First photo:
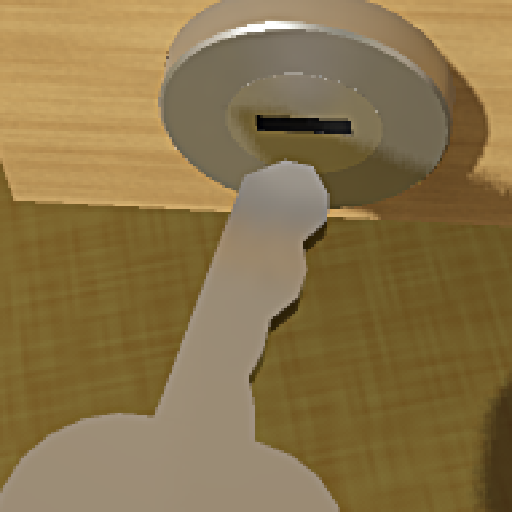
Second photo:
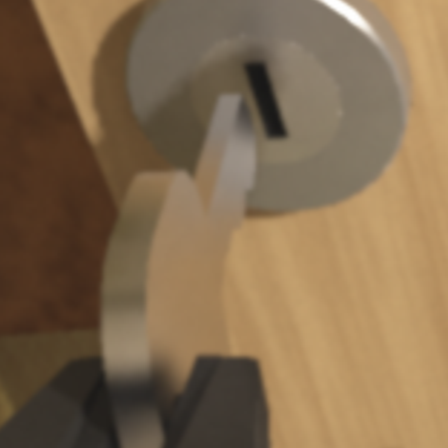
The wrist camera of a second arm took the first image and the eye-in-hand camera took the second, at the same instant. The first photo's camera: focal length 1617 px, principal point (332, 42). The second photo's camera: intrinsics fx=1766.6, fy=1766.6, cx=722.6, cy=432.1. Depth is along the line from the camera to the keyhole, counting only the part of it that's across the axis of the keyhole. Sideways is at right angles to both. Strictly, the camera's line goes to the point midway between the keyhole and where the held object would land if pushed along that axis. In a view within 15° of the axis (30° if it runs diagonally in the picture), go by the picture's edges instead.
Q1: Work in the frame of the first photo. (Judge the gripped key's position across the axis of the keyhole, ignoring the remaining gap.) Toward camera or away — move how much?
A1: 2 mm toward the camera.
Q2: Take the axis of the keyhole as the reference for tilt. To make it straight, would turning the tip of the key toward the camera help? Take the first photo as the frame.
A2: Yes
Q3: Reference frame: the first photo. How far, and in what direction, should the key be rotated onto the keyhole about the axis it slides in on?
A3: 5.5 degrees counterclockwise
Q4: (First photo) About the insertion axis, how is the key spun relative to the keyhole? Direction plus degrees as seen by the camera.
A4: CW 5.5°
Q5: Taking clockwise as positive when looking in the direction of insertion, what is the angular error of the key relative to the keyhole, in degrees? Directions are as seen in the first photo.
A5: 5.5°
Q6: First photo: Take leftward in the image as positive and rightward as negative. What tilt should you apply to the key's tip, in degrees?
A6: 8.4°
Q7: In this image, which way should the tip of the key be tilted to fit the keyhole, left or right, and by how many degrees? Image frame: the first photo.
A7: Left, 8.4 degrees
